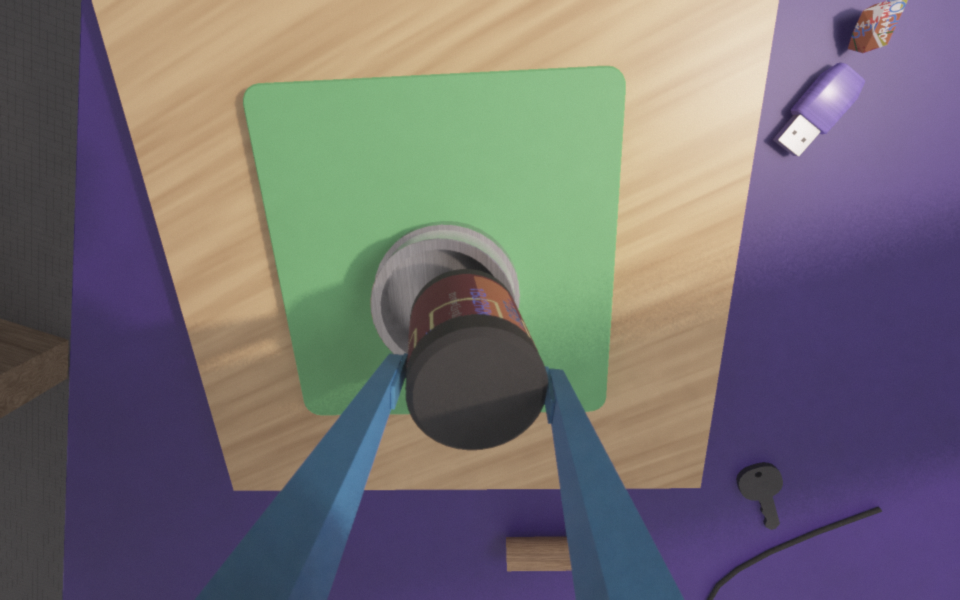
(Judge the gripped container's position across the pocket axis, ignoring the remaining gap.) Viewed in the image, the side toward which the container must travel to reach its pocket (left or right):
Left
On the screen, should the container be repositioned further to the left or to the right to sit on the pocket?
It should be repositioned further to the left.
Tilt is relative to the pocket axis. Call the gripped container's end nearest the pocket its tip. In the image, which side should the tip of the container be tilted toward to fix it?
Right
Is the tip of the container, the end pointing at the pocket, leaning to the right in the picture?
No
